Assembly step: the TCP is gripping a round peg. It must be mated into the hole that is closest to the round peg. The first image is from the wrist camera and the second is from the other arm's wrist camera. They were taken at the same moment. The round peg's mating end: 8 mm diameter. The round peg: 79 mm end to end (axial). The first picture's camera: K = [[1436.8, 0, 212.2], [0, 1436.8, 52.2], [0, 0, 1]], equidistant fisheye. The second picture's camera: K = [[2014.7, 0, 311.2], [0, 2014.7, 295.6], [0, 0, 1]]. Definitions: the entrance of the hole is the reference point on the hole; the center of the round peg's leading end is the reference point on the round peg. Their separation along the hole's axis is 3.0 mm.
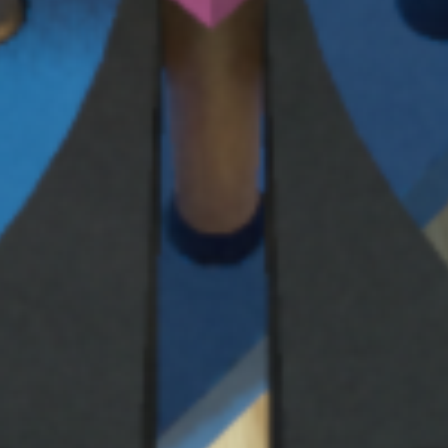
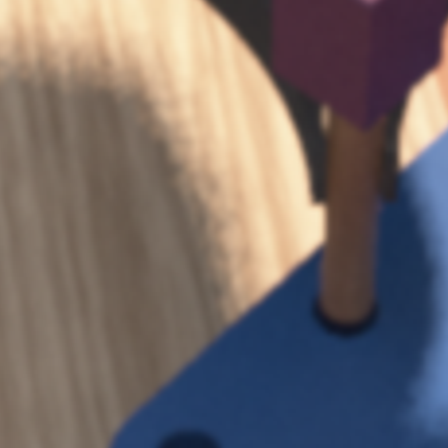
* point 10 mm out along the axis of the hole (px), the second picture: (347, 271)
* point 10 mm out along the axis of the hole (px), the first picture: (216, 180)
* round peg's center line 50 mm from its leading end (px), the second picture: (356, 92)
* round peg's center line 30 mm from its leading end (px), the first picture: (213, 57)
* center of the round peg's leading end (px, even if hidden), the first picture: (216, 199)
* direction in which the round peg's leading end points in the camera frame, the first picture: [0.01, 0.47, 0.88]
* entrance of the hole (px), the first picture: (216, 219)
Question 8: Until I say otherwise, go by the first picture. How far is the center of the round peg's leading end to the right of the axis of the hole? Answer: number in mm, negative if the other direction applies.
0
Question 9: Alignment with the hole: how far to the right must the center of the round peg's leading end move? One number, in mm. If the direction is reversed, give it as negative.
0
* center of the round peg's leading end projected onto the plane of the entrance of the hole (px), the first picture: (216, 210)
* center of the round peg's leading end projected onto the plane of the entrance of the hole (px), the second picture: (346, 314)
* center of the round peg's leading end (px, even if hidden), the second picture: (346, 303)
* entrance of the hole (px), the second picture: (346, 309)
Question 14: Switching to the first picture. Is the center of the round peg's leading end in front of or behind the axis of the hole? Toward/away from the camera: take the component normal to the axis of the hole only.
behind
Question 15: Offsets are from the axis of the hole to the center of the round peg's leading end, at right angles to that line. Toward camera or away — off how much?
1 mm away from the camera.
